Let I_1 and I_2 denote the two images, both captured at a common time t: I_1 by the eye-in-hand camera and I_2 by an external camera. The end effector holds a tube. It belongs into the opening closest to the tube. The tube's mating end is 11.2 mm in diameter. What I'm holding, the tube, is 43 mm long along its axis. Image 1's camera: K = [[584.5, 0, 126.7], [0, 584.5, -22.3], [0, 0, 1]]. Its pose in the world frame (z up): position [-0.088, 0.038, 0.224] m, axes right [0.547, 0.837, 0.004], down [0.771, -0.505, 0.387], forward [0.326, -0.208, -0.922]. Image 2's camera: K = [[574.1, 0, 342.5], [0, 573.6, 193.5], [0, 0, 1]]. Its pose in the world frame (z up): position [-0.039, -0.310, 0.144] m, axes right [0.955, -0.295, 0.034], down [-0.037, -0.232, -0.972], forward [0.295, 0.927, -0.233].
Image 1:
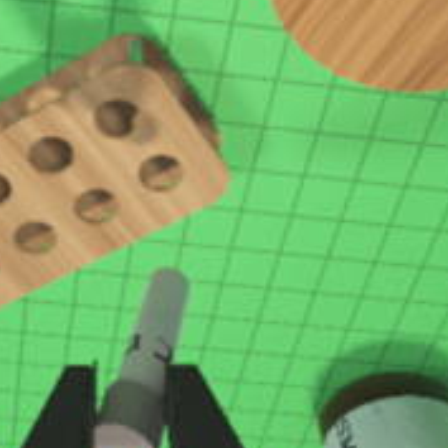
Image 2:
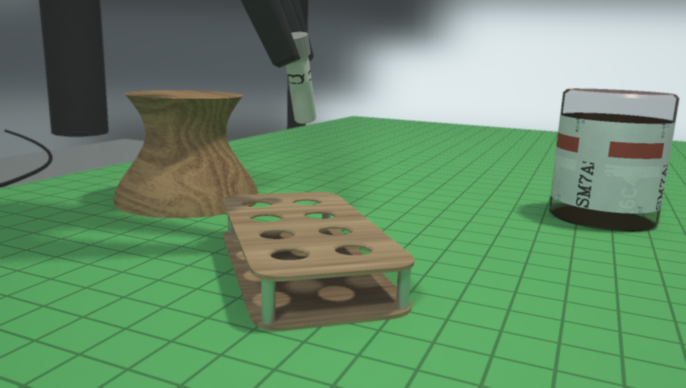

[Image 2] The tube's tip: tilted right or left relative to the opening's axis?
Right
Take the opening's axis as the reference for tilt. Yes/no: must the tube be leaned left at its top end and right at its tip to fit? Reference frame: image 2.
no
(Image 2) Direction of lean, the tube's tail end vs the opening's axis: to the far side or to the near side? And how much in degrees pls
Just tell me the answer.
15.0 degrees to the near side
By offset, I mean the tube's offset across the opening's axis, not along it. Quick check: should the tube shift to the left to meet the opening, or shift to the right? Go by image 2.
It should shift to the right.
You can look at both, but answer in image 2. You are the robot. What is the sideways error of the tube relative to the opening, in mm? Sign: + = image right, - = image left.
-1.4 mm
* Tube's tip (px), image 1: [170, 282]
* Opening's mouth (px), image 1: [161, 174]
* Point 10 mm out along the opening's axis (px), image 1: [162, 196]
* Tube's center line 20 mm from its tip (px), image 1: [151, 348]
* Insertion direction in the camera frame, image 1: [0.00, -0.39, 0.92]
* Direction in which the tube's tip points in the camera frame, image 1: [0.29, -0.31, 0.91]
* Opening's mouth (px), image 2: [307, 201]
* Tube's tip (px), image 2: [305, 119]
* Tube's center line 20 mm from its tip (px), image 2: [300, 81]
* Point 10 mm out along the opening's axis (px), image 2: [307, 182]
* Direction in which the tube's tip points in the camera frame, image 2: [0.11, 0.87, 0.48]
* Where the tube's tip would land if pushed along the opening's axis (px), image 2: [304, 200]
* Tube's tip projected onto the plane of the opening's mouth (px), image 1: [161, 170]
